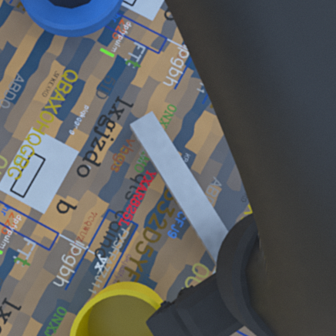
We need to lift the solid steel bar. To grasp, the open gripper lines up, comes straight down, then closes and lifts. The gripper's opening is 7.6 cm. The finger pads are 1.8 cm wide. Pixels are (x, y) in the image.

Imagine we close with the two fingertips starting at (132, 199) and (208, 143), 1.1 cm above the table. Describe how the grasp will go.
It's held firmly, and lifts cleanly.
